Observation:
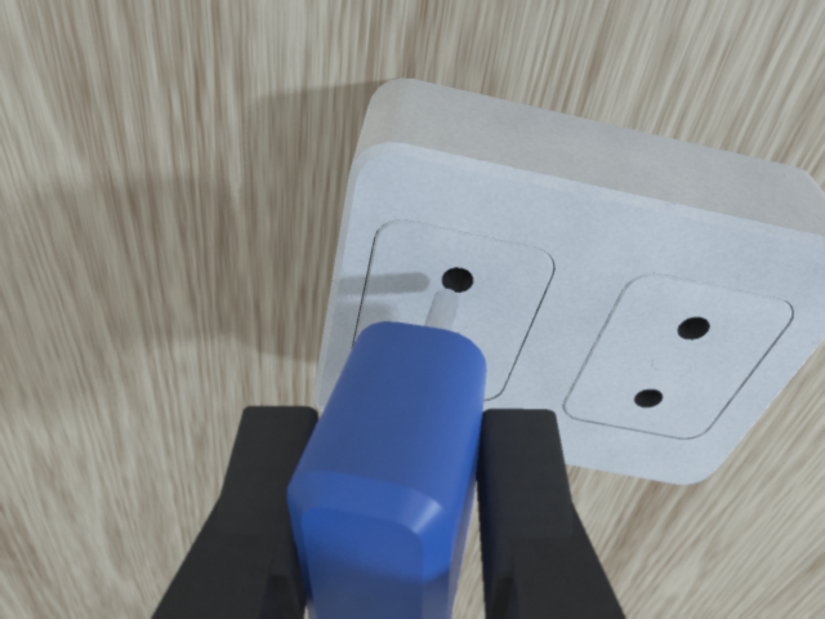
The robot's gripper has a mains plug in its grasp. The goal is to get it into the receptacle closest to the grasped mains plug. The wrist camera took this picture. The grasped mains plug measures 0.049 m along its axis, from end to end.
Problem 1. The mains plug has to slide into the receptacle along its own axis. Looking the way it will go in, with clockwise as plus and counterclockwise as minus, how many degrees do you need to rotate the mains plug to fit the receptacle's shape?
+11.5°

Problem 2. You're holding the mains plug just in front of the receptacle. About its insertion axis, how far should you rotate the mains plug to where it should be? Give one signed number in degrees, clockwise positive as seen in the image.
+11.5°

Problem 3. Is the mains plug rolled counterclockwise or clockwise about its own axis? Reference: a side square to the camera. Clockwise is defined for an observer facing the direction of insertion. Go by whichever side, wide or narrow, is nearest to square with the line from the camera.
counterclockwise

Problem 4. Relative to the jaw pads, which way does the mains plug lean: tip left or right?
right

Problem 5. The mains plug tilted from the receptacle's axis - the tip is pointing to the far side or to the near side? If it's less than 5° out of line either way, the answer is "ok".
ok

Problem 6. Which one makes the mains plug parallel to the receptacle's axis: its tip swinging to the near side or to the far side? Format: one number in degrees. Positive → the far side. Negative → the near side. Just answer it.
-1.9
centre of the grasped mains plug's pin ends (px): (445, 340)
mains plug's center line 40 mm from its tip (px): (386, 537)
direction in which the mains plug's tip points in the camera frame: [0.22, -0.60, 0.77]
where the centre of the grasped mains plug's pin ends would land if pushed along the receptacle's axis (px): (446, 320)
